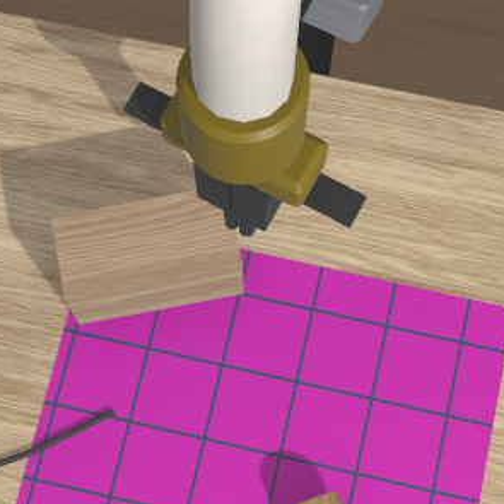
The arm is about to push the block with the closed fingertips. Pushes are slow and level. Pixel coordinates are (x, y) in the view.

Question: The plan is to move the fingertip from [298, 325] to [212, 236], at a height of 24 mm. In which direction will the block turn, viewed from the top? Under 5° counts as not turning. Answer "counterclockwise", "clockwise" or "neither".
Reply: counterclockwise
